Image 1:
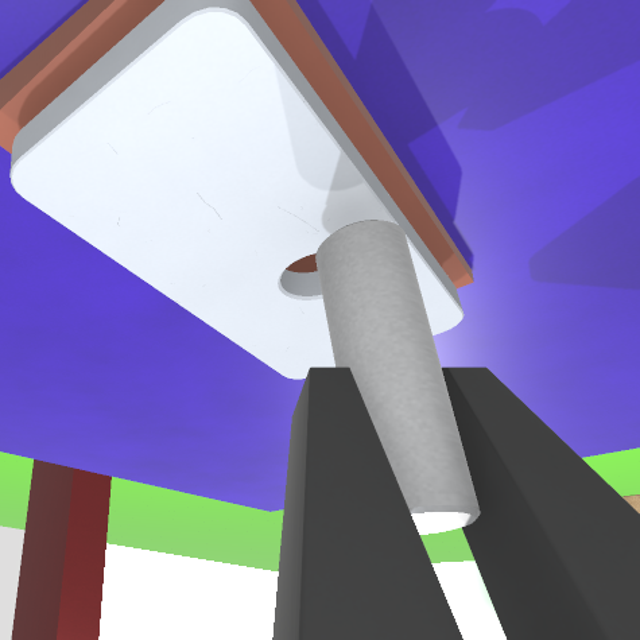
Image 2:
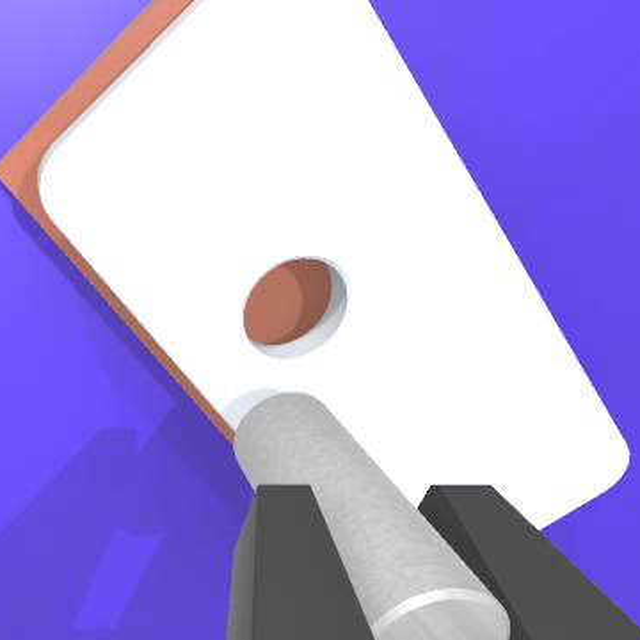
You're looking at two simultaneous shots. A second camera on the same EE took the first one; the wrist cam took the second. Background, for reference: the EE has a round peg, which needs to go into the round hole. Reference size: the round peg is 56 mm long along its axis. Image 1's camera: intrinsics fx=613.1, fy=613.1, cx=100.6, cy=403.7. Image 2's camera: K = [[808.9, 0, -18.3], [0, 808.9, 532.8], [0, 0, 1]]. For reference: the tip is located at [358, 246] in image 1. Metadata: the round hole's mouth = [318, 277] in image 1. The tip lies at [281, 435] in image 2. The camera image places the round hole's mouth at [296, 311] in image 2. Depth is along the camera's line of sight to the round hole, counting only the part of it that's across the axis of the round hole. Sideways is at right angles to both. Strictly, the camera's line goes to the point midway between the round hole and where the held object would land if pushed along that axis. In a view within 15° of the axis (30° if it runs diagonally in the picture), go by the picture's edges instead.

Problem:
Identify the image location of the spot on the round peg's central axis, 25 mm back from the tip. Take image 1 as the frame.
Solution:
[383, 355]
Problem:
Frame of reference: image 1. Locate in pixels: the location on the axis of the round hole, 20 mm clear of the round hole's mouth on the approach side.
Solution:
[332, 352]
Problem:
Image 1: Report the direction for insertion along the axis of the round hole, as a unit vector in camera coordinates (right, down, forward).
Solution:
[0.00, -0.90, 0.43]
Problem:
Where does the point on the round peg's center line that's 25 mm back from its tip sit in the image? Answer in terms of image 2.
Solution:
[335, 511]
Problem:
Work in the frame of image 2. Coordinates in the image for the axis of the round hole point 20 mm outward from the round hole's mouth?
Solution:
[341, 354]
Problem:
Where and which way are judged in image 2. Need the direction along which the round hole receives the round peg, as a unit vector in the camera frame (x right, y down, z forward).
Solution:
[0.00, -0.54, 0.84]
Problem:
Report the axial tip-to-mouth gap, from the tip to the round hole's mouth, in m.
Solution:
0.0069
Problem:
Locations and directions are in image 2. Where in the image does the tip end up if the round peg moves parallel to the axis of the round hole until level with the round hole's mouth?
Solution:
[269, 418]
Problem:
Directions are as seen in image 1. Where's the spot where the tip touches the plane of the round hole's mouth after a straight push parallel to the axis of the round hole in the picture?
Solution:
[352, 219]
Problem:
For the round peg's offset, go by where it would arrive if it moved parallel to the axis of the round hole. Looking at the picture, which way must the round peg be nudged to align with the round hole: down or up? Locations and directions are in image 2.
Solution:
Up
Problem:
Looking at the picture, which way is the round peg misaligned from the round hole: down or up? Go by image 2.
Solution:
Down
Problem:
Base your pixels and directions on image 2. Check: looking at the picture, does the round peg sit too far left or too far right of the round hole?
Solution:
Too far left
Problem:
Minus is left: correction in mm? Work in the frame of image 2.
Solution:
0.8 mm
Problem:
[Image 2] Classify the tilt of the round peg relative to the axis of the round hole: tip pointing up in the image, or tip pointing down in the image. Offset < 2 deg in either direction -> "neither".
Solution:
neither
